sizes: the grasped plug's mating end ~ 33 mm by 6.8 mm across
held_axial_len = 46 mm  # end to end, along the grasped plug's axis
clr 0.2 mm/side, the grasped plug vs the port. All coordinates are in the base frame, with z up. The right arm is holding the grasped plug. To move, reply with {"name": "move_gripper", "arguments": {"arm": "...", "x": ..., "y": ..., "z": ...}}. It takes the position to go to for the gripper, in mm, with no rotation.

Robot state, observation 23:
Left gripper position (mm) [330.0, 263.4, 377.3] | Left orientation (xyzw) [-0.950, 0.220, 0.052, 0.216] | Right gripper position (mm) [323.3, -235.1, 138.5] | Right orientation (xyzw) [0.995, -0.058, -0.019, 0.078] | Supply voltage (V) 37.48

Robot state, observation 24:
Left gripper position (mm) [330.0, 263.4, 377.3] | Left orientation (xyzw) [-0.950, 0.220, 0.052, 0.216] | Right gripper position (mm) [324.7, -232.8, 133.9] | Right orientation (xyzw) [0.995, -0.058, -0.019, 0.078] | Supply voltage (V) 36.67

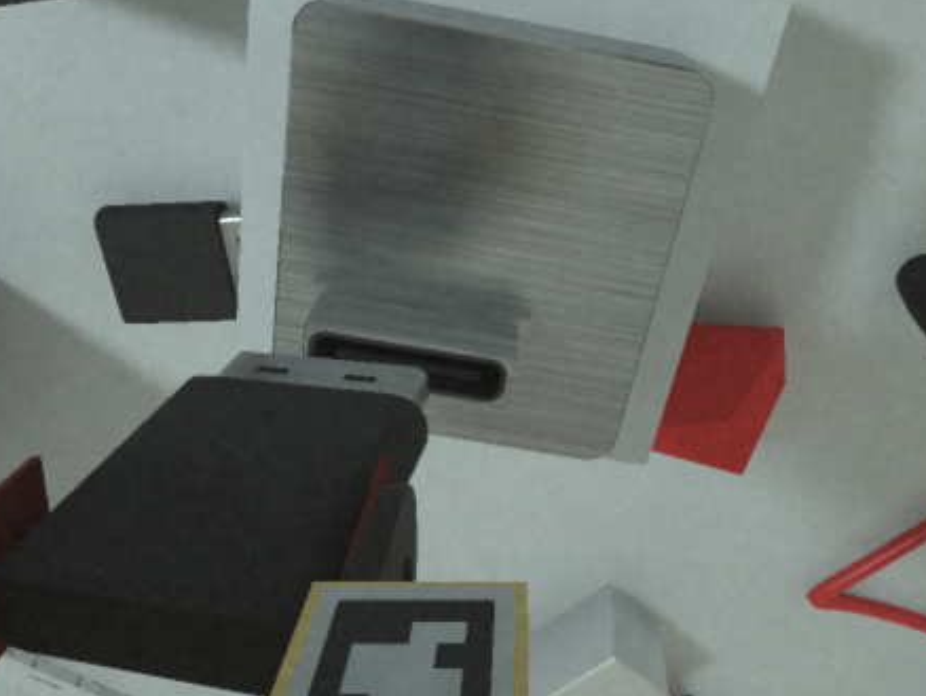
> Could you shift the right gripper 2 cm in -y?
{"name": "move_gripper", "arguments": {"arm": "right", "x": 324.7, "y": -252.8, "z": 133.9}}
